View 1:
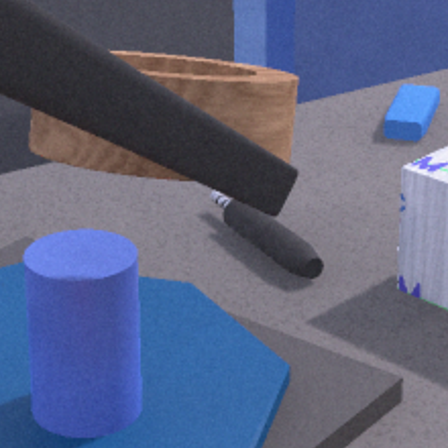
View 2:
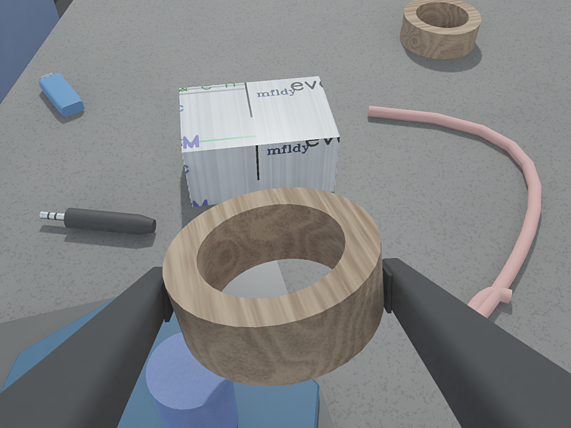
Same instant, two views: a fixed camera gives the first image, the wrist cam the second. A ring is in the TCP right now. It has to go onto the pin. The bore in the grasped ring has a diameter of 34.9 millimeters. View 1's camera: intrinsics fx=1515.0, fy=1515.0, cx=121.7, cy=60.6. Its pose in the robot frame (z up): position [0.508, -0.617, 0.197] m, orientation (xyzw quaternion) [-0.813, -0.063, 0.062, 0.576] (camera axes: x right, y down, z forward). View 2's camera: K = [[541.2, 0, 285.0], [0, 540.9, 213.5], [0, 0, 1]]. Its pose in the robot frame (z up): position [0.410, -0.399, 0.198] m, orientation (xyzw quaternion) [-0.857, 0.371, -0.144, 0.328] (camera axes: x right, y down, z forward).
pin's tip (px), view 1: (80, 254)
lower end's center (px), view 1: (158, 158)
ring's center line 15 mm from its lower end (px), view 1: (165, 82)
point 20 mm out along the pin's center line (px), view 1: (77, 168)
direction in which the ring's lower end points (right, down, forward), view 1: [-0.09, 0.99, 0.08]
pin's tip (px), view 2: (188, 368)
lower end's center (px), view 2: (281, 303)
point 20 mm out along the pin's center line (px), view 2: (178, 333)
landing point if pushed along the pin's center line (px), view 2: (281, 360)
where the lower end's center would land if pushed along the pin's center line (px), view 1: (161, 299)
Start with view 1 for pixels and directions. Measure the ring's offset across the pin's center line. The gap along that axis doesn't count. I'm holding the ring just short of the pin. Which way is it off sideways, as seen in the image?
Right.
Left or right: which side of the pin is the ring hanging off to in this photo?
right
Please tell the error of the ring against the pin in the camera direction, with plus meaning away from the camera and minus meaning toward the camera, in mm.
-21.7 mm
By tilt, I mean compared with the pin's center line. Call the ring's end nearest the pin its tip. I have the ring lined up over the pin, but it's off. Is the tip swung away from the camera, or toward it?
Toward the camera.
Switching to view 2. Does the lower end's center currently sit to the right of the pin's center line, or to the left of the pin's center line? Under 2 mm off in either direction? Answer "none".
right
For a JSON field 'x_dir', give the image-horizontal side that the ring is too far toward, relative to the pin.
right
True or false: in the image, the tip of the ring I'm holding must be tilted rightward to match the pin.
False
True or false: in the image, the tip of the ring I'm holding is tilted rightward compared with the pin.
True
